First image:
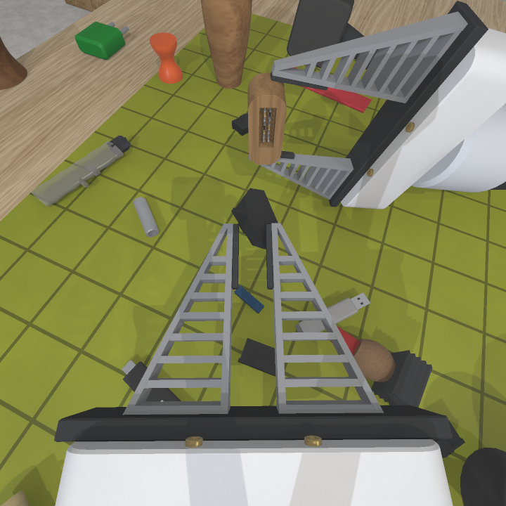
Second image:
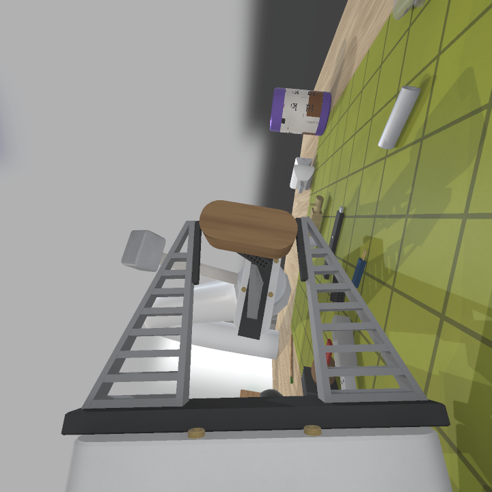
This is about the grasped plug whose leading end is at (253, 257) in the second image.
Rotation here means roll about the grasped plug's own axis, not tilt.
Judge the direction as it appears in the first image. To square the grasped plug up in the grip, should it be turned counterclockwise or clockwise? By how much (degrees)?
clockwise, 24°
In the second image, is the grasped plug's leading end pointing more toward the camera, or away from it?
toward
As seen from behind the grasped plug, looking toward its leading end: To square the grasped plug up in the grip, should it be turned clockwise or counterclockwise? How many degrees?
clockwise, 24°
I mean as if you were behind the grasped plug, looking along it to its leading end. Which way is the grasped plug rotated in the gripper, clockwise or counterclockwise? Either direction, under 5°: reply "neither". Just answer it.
counterclockwise
